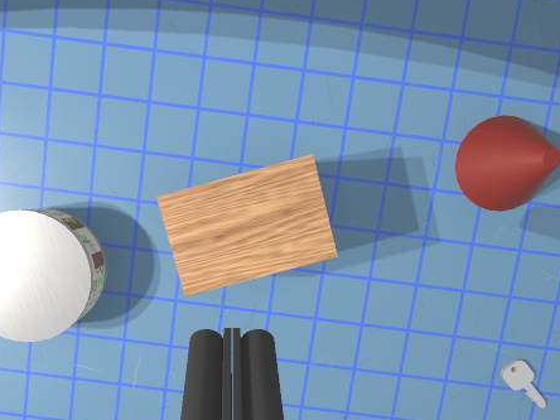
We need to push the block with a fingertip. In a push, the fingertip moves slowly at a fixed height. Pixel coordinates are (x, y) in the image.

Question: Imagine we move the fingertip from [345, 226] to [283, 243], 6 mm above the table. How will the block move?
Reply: It slides, and turns clockwise by about 20° (seen from above).
